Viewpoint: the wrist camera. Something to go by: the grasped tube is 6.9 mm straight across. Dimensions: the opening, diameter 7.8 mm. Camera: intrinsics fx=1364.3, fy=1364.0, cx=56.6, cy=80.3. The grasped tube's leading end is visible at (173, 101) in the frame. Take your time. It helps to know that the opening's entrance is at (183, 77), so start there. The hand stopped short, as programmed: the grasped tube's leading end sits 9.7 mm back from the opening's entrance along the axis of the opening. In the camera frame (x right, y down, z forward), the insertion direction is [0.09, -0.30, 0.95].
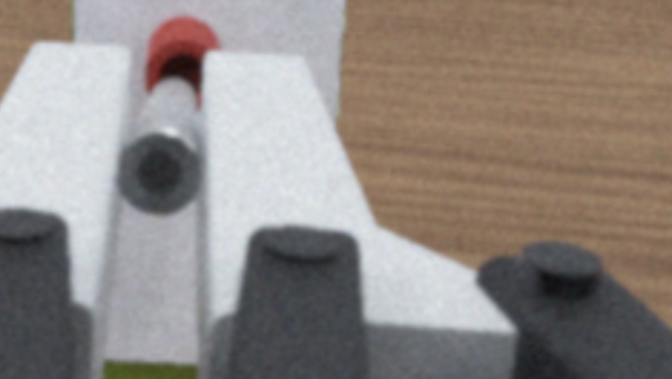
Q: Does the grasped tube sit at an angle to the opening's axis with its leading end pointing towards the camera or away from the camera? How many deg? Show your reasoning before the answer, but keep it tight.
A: Leading end at (173, 101)
50 mm back along its center line: (168, 126)
If it were straight, that would be at (167, 235)
The difference has a component of 103.8 px towards the camera
At about 8.07 px/mm, that's 103.8 / 8.07 = 12.9 mm
Its tail end leans asin(12.9 / 50) = 15° that way, so its leading end points away from the camera
=> away, 15 degrees
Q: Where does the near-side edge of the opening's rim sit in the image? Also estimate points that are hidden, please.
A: (184, 54)
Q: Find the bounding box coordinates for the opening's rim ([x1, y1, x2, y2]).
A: [158, 54, 207, 101]
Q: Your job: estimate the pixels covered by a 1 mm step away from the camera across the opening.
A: 6.1
